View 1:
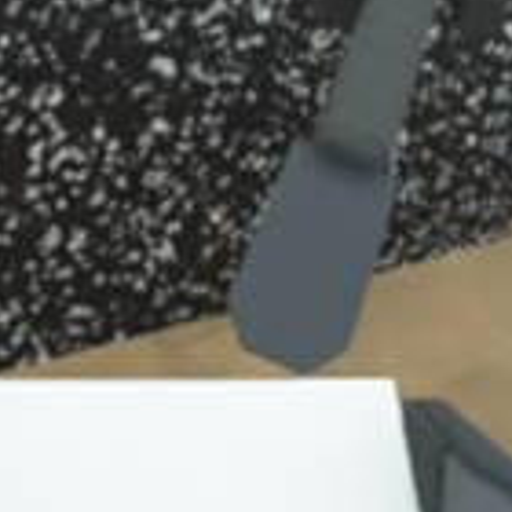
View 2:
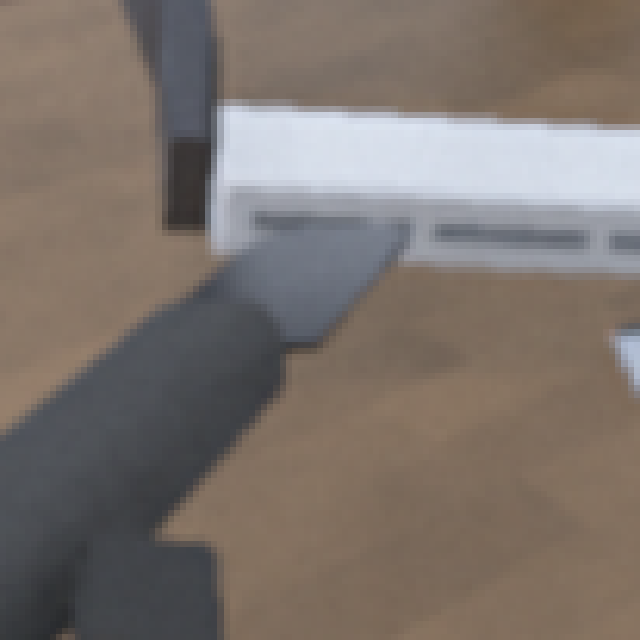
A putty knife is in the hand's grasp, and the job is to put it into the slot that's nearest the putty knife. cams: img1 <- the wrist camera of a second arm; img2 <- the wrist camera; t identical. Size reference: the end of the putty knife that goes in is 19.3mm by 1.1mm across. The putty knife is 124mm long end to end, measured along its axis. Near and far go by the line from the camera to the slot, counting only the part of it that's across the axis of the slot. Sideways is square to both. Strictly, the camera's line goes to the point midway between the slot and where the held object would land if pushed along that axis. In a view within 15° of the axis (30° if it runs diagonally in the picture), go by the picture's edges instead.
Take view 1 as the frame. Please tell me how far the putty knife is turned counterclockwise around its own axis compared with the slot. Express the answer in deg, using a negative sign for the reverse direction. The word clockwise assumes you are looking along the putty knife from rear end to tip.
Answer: 12.0
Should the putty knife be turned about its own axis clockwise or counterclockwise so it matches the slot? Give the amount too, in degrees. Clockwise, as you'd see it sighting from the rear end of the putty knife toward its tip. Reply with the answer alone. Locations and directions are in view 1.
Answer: clockwise, 12.0 degrees
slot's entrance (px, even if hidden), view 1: [282, 402]
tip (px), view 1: [274, 361]
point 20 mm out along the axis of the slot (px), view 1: [269, 302]
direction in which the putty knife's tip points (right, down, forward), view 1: [-0.35, 0.66, -0.67]
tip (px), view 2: [346, 225]
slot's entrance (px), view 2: [333, 227]
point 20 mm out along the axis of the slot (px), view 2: [350, 279]
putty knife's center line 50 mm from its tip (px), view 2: [216, 352]
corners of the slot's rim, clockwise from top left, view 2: [251, 212], [416, 221], [414, 241], [249, 232]
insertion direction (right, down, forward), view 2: [0.11, -0.23, 0.97]
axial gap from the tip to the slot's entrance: 6 mm
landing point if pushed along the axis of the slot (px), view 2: [341, 210]
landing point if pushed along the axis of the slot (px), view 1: [278, 392]
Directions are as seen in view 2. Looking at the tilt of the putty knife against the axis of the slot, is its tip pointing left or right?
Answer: right
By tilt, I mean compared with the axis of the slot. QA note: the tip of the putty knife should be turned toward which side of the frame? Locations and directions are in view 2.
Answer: Left
